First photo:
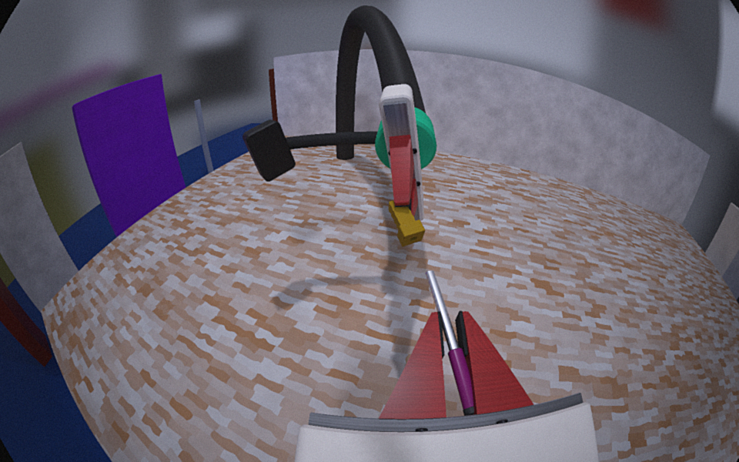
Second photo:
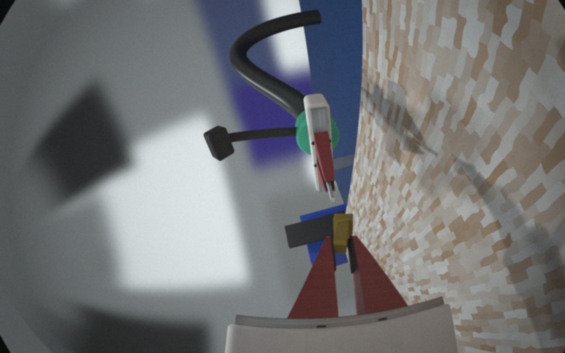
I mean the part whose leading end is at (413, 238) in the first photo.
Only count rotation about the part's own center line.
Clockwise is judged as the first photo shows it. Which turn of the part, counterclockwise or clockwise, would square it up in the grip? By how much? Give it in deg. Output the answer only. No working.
counterclockwise, 7 degrees
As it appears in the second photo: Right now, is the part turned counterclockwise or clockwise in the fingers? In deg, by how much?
counterclockwise, 7 degrees
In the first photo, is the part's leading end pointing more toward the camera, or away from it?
toward
